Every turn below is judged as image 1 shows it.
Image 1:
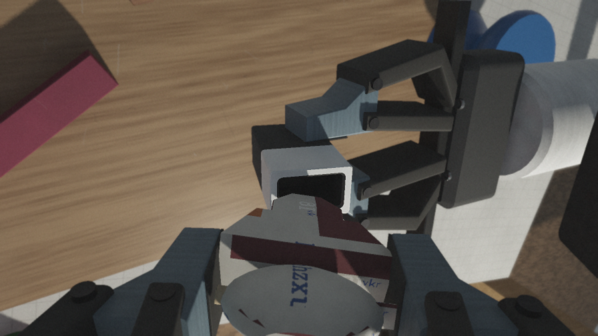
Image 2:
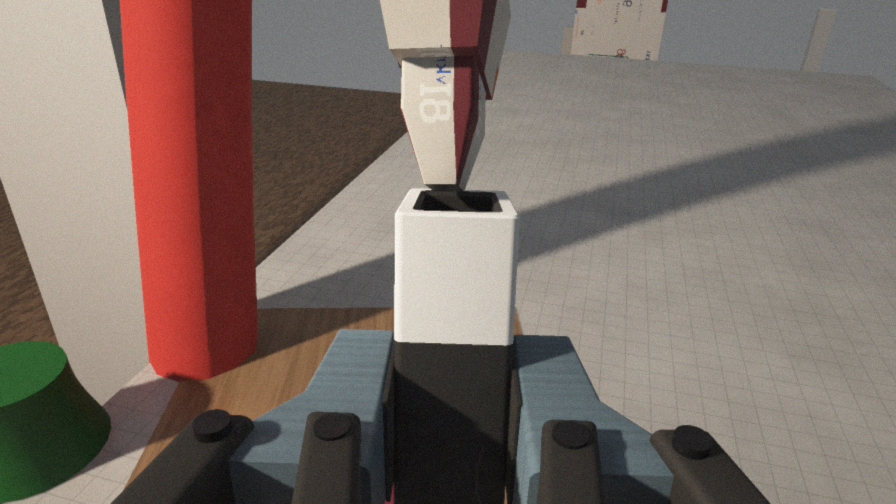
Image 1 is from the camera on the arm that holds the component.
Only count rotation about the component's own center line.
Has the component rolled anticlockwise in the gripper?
no

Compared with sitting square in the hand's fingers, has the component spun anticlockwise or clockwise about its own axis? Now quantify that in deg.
clockwise, 8°
